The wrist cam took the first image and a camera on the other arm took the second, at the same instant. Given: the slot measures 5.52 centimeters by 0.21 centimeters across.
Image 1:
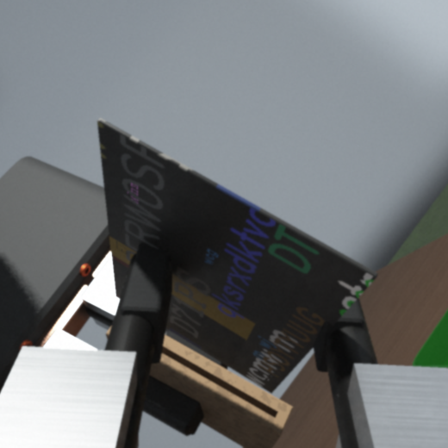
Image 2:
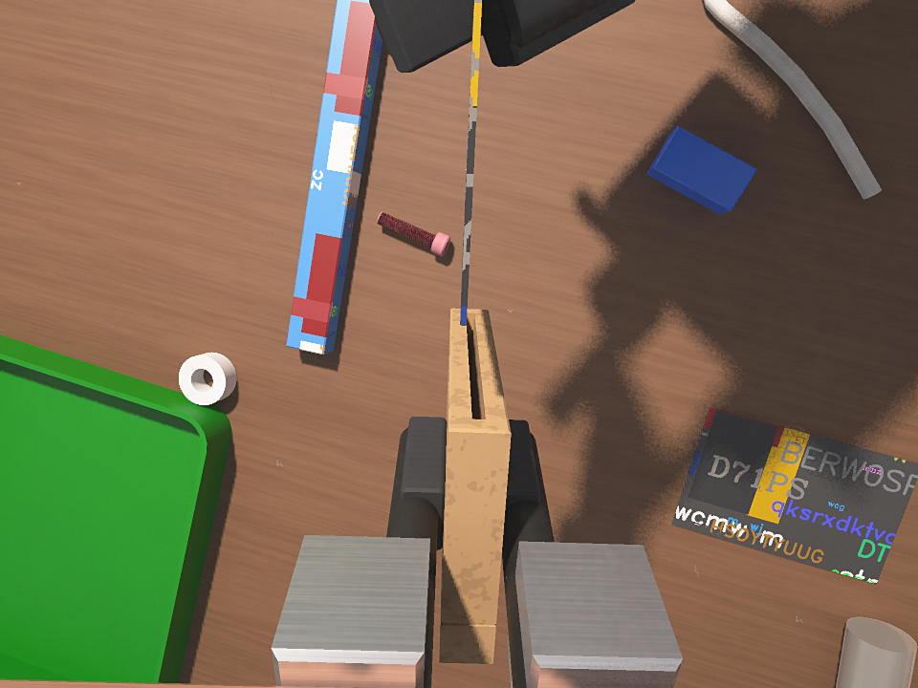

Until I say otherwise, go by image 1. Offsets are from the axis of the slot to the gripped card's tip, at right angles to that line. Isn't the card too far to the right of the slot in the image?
No
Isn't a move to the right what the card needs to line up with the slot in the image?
Yes
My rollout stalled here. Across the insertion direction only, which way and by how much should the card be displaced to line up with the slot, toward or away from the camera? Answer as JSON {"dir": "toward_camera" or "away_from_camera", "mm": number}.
{"dir": "toward_camera", "mm": 4}
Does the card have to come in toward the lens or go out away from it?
in
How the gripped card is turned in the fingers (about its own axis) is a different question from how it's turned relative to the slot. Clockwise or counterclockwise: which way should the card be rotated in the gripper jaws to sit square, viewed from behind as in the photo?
Counterclockwise
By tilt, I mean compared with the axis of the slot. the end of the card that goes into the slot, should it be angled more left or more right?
right
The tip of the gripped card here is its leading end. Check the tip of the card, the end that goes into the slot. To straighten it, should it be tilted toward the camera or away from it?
Toward the camera
